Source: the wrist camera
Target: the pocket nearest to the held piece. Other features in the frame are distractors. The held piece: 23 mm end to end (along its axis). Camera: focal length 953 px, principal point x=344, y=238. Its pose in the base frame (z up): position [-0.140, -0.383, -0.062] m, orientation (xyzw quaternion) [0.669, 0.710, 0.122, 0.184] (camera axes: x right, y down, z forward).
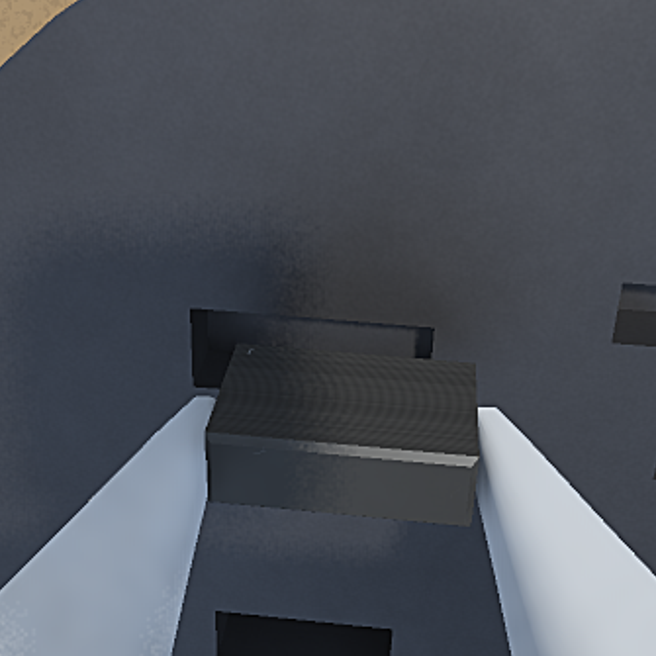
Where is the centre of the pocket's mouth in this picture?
x=310, y=358
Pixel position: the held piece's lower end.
x=354, y=382
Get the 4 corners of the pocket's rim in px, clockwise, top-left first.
x=189, y=307, x=434, y=327, x=427, y=407, x=192, y=386
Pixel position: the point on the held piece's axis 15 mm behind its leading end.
x=344, y=446
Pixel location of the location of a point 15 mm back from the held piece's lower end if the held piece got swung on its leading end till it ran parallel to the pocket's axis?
x=344, y=444
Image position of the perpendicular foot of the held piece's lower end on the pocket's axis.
x=303, y=385
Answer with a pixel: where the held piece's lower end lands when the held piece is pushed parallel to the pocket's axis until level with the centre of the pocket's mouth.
x=358, y=354
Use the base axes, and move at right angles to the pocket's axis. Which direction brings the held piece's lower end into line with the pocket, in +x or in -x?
+x
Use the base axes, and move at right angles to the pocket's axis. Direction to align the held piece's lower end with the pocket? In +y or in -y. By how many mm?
7.6 mm -y
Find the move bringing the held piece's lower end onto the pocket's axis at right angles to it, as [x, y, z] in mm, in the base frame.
[1.3, -7.6, 0.0]
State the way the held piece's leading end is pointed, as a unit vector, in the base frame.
[-0.03, 0.00, -1.00]
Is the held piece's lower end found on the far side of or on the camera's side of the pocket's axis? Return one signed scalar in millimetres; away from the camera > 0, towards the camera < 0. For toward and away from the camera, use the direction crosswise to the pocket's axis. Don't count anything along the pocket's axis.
-2.4
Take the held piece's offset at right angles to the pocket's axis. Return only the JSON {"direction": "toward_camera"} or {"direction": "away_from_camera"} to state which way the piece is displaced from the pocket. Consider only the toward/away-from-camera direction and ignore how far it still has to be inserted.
{"direction": "toward_camera"}
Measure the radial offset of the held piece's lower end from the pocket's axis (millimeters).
7.7
